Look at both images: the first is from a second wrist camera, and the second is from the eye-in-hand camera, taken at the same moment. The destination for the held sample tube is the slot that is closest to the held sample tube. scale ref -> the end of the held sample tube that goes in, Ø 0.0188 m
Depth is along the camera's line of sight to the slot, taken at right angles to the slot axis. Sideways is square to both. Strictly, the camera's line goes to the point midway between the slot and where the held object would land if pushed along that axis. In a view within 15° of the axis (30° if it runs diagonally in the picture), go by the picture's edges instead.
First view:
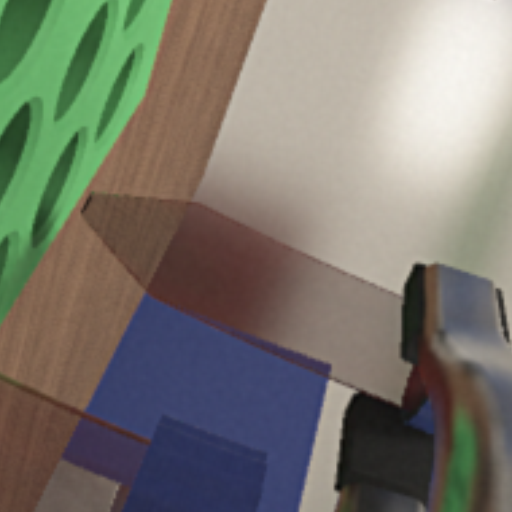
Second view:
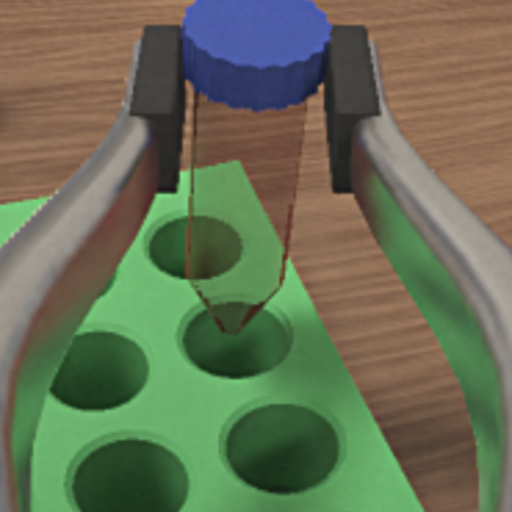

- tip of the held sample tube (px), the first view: (86, 203)
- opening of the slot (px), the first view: (59, 187)
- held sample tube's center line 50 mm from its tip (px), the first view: (349, 330)
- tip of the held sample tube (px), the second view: (230, 326)
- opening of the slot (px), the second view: (234, 335)
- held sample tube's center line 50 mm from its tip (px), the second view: (247, 137)
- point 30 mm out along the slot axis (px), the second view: (232, 232)
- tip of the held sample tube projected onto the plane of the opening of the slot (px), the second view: (231, 344)
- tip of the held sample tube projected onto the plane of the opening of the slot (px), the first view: (55, 189)

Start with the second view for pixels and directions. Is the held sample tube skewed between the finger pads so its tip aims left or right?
left

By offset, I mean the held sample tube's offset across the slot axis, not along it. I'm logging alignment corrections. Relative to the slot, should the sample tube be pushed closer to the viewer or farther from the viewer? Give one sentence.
It should be pushed farther from the viewer.

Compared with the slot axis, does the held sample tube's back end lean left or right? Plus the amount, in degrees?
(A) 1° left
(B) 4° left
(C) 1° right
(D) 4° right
D
